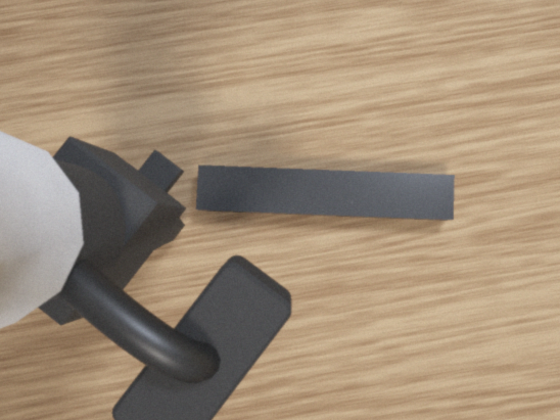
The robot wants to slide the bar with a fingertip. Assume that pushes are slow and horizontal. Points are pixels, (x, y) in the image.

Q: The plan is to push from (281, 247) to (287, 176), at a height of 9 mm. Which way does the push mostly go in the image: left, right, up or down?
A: up

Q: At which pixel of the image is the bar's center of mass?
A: (325, 193)

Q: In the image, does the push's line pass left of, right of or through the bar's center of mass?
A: Left of it

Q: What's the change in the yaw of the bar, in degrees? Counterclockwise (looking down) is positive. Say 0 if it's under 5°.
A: -21
